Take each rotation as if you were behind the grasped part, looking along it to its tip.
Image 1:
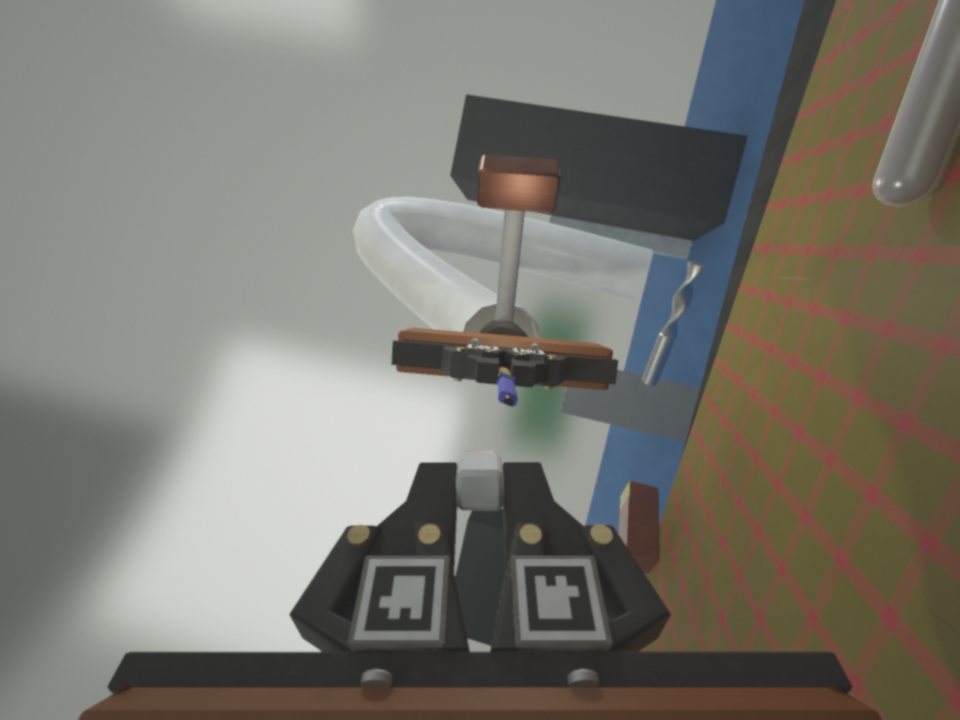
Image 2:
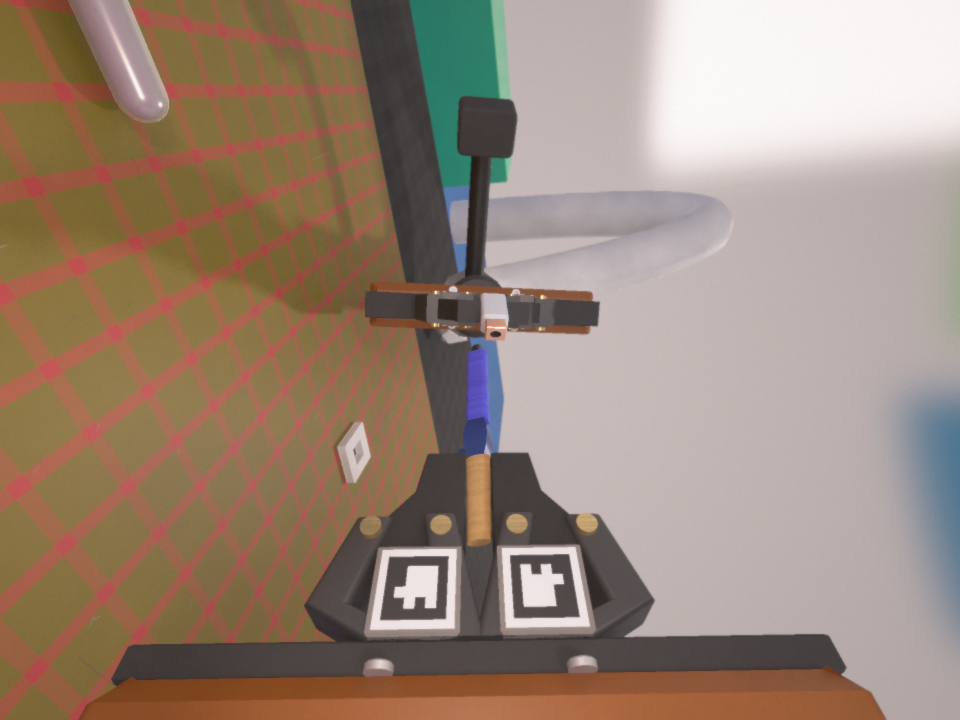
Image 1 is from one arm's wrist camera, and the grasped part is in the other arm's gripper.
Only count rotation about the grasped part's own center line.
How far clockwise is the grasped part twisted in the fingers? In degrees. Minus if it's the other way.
-17
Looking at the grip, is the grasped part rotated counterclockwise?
Yes
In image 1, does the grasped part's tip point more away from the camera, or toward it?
Toward
